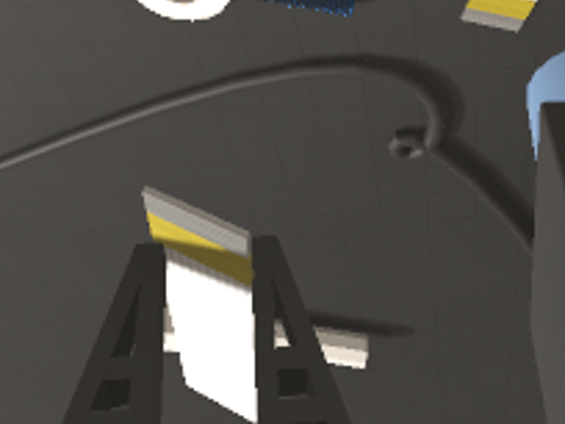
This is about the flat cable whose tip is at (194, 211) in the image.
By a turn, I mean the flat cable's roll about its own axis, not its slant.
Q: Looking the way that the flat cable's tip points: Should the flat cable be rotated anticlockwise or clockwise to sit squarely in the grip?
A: Clockwise
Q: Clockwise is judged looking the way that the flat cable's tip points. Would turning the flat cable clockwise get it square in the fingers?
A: Yes
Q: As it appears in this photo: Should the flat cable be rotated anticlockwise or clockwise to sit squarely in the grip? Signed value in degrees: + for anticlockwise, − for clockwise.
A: +30.5
